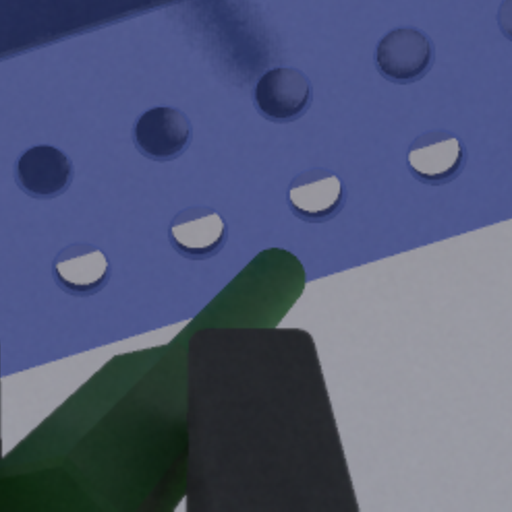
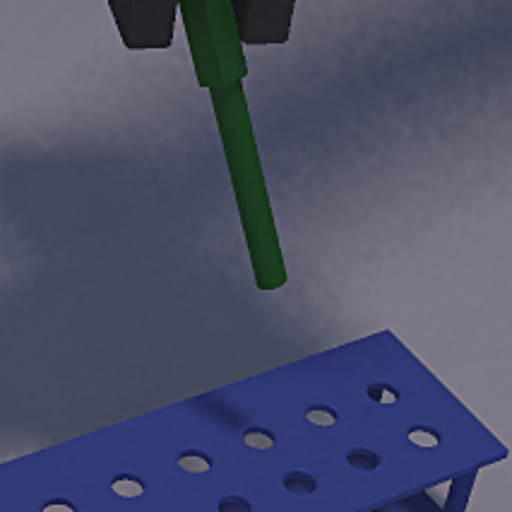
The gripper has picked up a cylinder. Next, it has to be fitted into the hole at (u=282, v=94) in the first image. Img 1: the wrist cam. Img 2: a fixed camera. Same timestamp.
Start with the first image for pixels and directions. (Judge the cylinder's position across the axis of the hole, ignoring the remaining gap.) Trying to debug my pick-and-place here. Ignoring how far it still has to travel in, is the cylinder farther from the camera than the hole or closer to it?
Farther
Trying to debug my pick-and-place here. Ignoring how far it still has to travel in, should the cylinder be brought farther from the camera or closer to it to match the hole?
Closer
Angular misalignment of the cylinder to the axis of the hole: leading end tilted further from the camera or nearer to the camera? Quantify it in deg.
further, 18 deg
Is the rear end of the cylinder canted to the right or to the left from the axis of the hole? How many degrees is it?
left, 13 deg
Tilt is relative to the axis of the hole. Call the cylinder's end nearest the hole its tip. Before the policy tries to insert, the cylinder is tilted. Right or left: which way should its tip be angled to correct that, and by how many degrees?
Left, 13 degrees
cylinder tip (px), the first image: (276, 277)
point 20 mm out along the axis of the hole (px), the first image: (301, 150)
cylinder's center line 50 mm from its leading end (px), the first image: (150, 420)
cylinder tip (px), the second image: (272, 281)
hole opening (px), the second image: (259, 435)
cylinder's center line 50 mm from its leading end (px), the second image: (218, 57)
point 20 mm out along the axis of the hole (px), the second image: (273, 367)
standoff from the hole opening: 47 mm
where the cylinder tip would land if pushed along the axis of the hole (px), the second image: (237, 448)
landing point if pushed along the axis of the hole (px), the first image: (238, 118)
